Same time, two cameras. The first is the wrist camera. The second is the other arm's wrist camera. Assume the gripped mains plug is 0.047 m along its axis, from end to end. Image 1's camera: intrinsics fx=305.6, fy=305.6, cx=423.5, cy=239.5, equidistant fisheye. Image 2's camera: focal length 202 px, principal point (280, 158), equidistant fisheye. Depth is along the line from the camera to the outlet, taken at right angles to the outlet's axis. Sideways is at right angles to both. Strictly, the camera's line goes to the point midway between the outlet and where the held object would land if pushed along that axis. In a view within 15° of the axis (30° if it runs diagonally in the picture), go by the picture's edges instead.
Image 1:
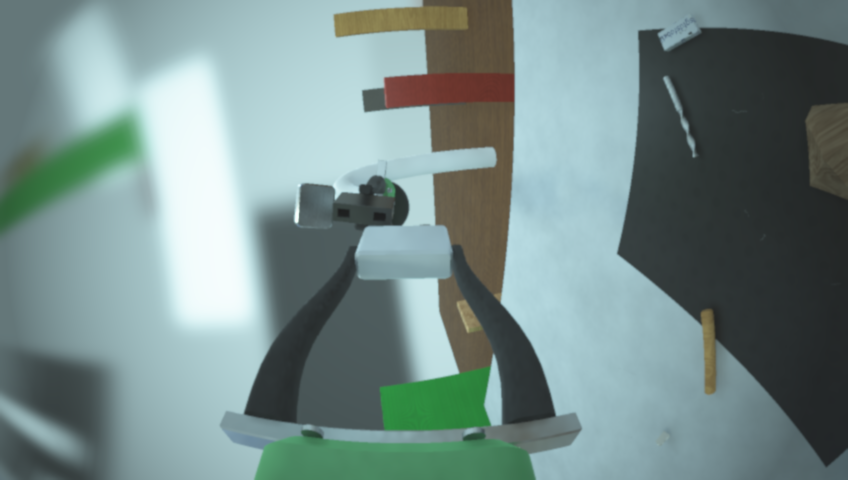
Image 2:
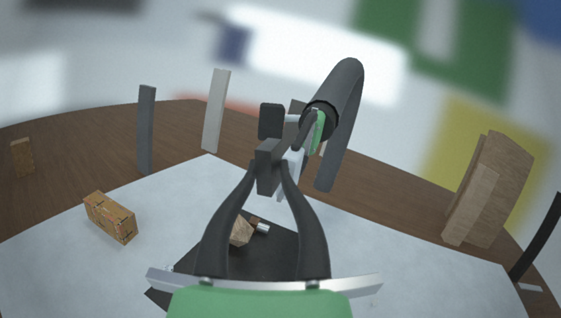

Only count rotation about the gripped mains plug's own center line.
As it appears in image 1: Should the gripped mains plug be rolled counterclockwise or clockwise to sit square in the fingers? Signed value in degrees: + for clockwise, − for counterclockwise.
0

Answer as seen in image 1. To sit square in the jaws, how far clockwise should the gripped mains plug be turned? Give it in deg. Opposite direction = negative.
0
